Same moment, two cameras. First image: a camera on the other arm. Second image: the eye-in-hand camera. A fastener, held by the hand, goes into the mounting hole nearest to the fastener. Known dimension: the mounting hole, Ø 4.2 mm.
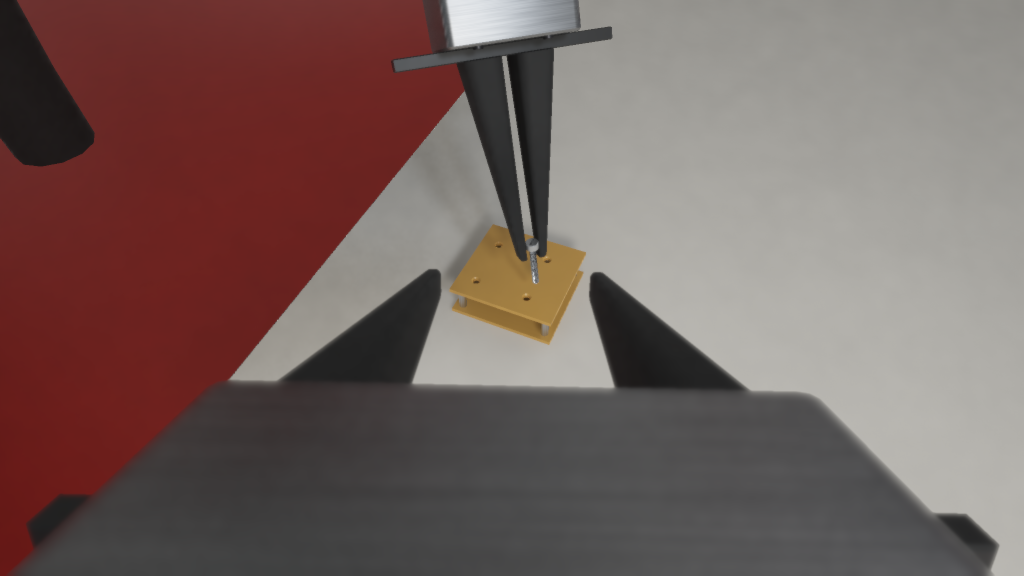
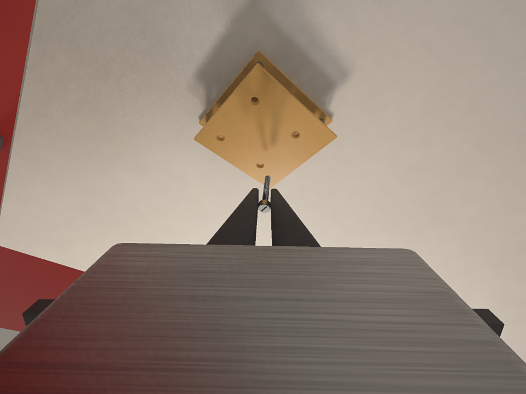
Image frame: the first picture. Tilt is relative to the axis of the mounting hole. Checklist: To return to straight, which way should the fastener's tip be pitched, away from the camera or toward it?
The tip should be pitched 4° away from the camera.

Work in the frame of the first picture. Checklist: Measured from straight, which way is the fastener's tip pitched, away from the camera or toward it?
The tip is pitched 4° toward the camera.

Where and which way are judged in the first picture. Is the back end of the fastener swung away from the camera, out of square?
Yes

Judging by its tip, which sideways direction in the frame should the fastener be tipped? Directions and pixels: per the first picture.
Left

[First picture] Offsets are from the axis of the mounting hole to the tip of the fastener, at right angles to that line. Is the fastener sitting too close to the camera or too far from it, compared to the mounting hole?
Too far

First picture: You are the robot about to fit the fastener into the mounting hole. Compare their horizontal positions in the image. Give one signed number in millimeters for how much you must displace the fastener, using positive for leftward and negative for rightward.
+5.2 mm

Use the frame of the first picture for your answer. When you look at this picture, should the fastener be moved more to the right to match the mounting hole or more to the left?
left
